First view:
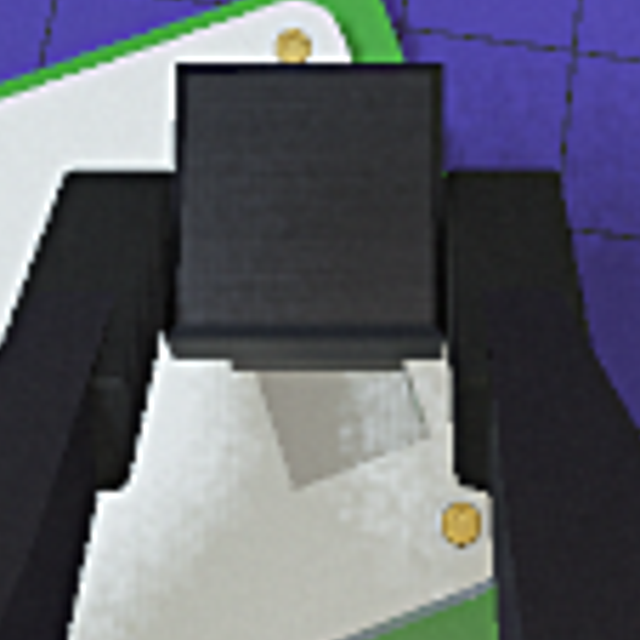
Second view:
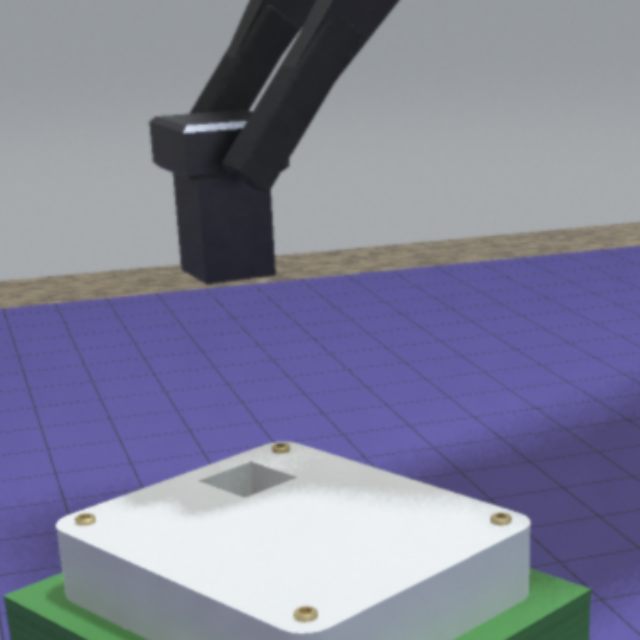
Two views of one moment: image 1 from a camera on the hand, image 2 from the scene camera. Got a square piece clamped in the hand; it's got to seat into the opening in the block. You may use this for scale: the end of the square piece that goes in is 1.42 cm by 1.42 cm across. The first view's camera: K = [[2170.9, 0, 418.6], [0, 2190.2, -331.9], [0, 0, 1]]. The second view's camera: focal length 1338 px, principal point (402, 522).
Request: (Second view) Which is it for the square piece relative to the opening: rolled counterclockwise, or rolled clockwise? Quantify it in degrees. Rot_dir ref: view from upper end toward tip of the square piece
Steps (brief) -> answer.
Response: Across its tip, its midline runs from (193, 278) to (262, 269)
Matched to the opening, that would run from (199, 280) to (255, 267)
So it's rolled about 20° clockwise
So: 20° clockwise
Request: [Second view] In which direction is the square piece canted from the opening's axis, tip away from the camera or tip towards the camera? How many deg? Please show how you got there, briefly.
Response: Tip at (228, 273)
20 mm back along its center line: (220, 168)
If it were straight, that would be at (220, 168)
The difference has a component of 0.0 px towards the camera
At about 0.8 px/mm, that's 0.0 / 0.8 = 0.0 mm
Its upper end leans asin(0.0 / 20) = 0° that way
So: 0°
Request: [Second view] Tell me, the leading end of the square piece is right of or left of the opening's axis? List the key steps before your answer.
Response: Tip at (228, 273), opening at (248, 479)
Gap along the axis ≈ 43.4 mm
Pushed straight in, it lands at (243, 481)
Its miss has a component of 5.0 px left
Scale that way ≈ 4.84 px/mm
Offset = 5.0 / 4.84 = 1.0 mm
So: Left
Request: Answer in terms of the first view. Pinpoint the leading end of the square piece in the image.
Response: (319, 284)
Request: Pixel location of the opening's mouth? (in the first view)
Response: (338, 392)
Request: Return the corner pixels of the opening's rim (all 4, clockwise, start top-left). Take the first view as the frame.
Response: (247, 347), (382, 296), (431, 437), (293, 491)
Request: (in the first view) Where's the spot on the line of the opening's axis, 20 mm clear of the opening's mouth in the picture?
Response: (333, 354)
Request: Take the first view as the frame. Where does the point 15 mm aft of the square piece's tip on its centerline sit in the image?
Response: (313, 241)
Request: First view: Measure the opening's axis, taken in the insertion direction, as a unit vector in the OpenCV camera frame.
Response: [-0.01, 0.47, 0.88]
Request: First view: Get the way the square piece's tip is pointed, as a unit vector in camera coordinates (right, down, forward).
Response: [-0.01, 0.47, 0.88]
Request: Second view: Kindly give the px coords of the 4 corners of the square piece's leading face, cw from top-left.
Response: (181, 271), (248, 262), (276, 276), (206, 285)
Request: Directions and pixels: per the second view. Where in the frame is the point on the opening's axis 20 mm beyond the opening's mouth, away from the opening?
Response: (241, 387)
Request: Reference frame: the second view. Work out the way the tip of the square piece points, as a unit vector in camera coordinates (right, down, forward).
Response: [0.02, 0.92, 0.40]
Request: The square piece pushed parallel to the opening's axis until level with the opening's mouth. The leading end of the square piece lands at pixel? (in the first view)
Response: (332, 378)
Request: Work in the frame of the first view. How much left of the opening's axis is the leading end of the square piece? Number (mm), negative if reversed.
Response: 0.6
